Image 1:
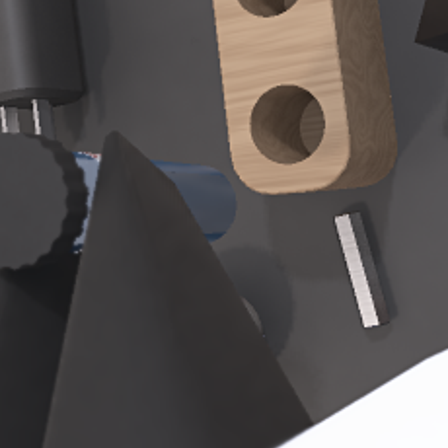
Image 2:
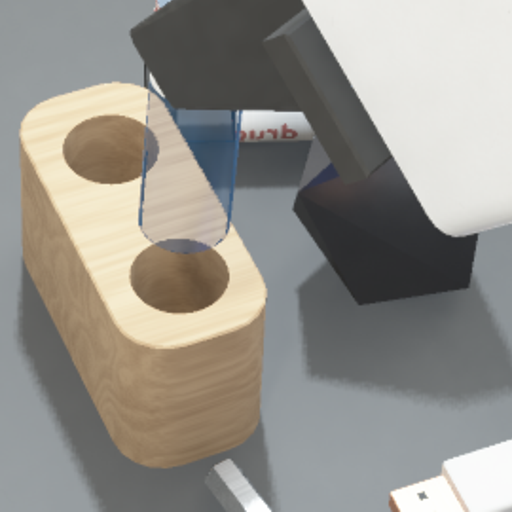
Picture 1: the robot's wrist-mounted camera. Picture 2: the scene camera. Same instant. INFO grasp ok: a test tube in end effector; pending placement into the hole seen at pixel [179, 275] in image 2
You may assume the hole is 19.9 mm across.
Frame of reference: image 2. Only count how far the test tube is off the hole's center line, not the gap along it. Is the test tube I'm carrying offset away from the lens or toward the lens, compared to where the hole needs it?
It's offset toward the lens.
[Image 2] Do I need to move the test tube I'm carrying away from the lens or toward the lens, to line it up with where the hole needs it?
I need to move it away from the lens.
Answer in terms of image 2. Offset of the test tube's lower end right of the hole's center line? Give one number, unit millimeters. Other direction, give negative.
+1
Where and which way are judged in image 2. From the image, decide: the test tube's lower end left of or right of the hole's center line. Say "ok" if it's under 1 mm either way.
ok
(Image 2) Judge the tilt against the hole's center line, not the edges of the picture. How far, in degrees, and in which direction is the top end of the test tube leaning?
3° to the right
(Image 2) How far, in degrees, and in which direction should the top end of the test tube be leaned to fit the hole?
3° to the left
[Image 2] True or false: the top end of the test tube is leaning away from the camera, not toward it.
True
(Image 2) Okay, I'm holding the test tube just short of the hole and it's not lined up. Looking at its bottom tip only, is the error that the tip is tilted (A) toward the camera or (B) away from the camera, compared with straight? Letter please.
A
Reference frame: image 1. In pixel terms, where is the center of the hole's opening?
(286, 124)
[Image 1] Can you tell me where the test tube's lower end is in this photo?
(201, 204)
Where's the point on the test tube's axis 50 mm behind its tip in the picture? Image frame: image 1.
(88, 201)
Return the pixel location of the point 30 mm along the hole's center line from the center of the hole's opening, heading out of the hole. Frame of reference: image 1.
(233, 120)
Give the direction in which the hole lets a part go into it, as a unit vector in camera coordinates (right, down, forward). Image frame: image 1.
[0.57, 0.04, 0.82]
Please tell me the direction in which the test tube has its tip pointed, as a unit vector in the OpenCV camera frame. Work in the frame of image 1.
[0.51, 0.09, 0.86]
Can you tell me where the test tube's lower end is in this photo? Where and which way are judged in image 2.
(183, 224)
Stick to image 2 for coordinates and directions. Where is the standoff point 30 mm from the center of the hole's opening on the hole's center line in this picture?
(182, 172)
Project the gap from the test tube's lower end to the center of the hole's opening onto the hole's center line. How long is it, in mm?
36 mm
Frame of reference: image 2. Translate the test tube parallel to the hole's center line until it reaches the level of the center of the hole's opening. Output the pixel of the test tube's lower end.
(180, 350)
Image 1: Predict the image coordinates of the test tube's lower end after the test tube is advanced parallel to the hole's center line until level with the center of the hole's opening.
(268, 198)
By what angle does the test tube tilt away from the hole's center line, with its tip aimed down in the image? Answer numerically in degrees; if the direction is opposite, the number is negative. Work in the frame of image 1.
+3
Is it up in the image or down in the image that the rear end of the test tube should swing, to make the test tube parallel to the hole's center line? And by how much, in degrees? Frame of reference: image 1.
Down, 3°
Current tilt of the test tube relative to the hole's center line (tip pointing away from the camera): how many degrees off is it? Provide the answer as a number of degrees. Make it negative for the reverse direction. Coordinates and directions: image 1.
+4
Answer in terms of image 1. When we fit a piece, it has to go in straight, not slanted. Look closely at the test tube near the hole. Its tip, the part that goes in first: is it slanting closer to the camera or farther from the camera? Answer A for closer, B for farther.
B
